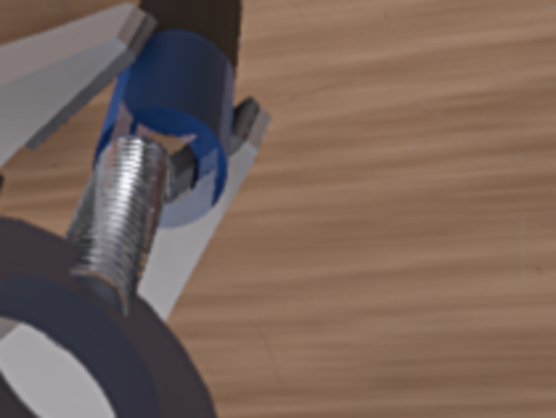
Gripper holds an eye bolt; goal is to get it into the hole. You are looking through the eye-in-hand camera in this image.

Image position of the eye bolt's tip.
(136, 169)
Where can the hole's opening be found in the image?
(160, 169)
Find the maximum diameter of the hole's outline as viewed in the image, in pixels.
79 px
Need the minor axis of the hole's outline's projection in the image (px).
70 px
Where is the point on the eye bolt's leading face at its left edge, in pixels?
(100, 160)
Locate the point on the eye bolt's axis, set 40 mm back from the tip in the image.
(50, 393)
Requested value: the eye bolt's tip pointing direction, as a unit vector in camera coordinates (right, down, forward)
[0.11, -0.24, 0.96]
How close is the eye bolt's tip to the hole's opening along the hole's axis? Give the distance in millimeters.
2 mm
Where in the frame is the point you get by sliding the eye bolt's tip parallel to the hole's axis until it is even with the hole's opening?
(138, 160)
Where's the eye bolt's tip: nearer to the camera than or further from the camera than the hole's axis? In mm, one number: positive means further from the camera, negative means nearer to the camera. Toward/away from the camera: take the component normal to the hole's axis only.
0
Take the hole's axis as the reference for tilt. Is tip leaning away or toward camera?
away
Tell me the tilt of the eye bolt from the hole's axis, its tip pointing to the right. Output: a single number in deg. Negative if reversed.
4
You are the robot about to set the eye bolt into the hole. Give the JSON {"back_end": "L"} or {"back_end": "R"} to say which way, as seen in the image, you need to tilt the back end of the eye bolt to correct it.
{"back_end": "R"}
